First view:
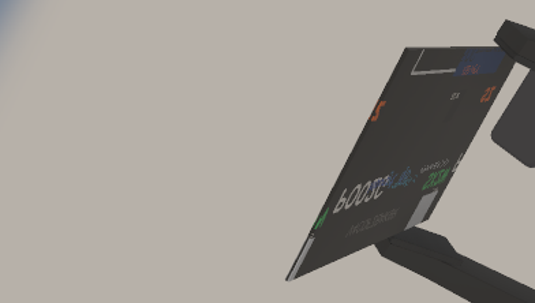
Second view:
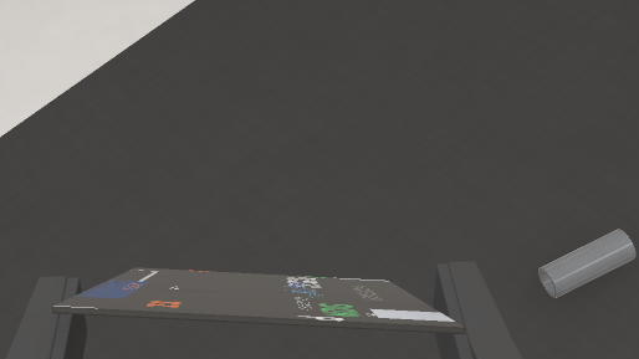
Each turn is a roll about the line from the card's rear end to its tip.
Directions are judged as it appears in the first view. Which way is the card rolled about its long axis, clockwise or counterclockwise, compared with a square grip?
Counterclockwise
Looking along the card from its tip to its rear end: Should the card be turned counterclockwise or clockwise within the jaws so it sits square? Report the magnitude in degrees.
5 degrees clockwise
